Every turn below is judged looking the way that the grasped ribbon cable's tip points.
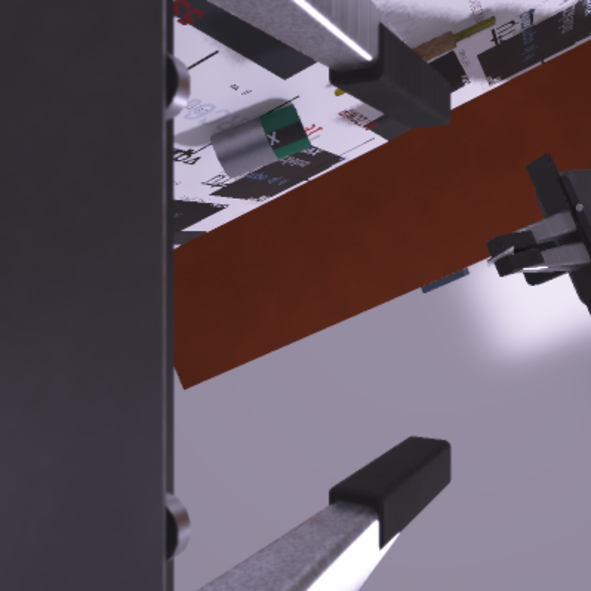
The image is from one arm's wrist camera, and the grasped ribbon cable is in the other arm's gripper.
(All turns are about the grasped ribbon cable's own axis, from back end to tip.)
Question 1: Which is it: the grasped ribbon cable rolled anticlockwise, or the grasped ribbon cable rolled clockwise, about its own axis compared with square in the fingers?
clockwise
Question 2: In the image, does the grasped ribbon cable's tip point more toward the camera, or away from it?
toward
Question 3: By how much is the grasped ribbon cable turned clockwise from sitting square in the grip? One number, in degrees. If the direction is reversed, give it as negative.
10
